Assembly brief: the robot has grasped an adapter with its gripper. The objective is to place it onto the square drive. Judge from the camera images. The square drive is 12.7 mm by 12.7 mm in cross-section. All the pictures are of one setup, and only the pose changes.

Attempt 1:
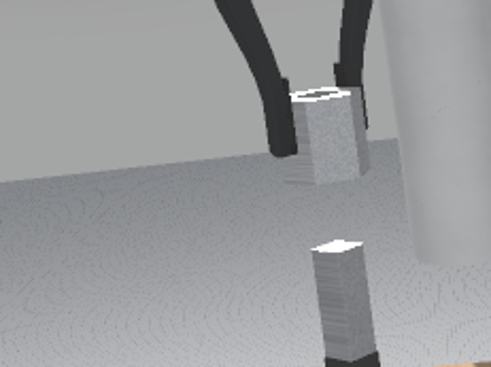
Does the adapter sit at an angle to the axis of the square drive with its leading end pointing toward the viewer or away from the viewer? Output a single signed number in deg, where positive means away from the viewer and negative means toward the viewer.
0
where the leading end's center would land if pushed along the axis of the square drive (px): (336, 246)

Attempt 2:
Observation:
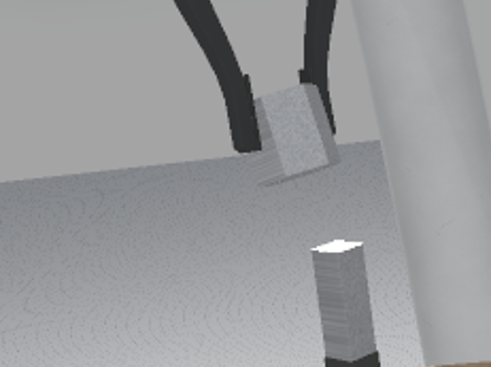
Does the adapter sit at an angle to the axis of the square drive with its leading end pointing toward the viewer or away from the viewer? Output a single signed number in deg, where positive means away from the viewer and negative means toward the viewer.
-14
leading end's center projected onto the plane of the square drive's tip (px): (310, 247)

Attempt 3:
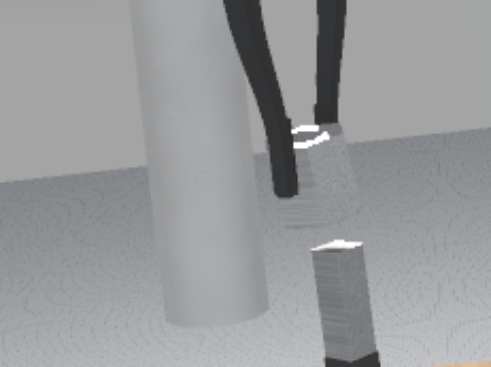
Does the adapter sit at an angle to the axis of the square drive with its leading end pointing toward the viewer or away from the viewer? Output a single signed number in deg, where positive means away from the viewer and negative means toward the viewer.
+4
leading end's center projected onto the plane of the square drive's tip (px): (326, 245)

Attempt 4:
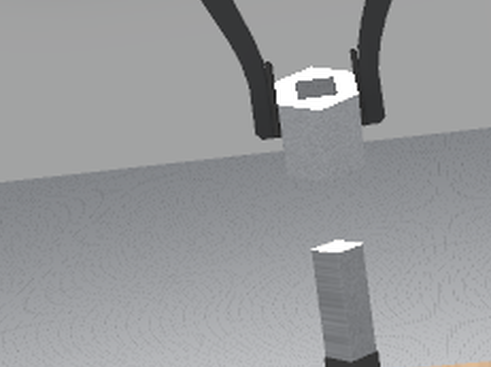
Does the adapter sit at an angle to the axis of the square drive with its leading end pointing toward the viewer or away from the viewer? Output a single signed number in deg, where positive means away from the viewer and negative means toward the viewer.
+21
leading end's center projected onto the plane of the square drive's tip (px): (335, 244)

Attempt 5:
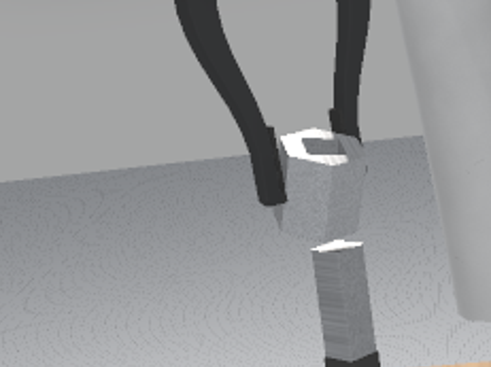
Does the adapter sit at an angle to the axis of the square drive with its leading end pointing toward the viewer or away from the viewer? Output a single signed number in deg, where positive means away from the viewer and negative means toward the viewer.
+14
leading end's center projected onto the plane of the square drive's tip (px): (318, 247)

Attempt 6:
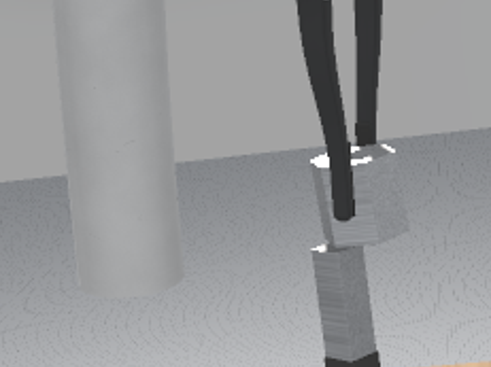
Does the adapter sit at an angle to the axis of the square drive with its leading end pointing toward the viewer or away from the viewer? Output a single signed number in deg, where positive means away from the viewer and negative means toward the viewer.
+2
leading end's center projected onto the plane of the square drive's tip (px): (367, 238)
